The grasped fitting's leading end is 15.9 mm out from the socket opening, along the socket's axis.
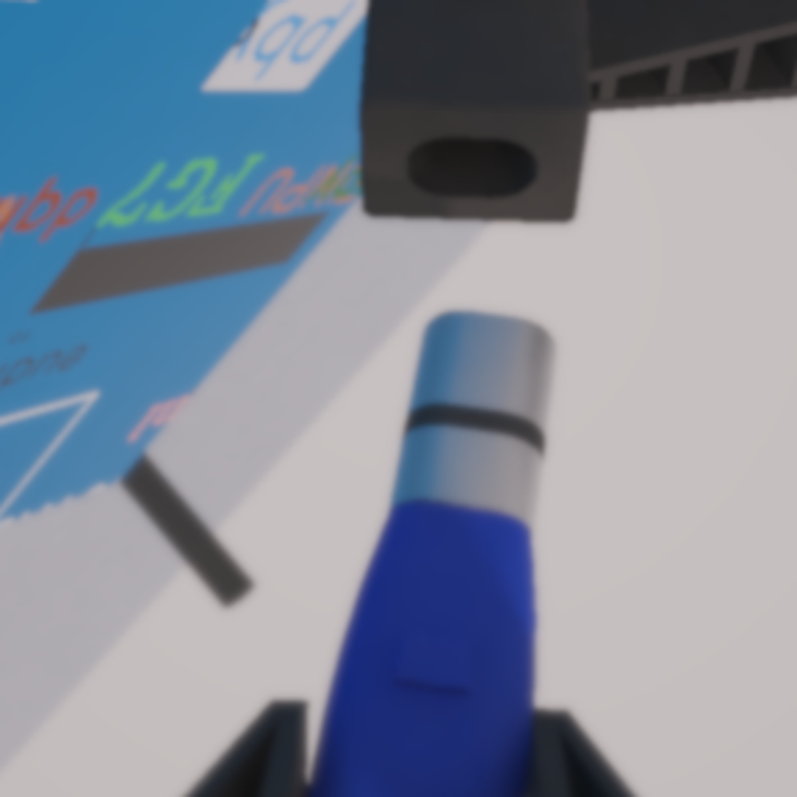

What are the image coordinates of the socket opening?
(471, 168)
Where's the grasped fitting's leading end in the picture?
(490, 338)
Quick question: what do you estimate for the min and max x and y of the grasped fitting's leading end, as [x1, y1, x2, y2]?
[427, 309, 555, 365]
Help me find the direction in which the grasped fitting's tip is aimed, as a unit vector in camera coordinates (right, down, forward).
[0.15, -0.80, 0.59]
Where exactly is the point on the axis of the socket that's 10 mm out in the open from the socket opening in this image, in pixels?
(469, 274)
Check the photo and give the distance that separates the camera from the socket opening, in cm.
12.6 cm
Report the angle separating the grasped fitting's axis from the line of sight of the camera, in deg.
57
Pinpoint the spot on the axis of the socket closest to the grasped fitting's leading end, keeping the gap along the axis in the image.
(468, 342)
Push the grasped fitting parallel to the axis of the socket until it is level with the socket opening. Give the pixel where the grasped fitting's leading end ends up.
(492, 164)
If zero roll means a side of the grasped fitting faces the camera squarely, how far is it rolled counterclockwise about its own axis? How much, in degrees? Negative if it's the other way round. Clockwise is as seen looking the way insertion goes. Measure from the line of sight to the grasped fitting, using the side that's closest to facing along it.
2
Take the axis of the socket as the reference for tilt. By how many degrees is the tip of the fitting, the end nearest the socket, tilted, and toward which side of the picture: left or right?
7° to the right
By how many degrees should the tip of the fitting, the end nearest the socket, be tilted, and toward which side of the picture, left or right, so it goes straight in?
7° to the left
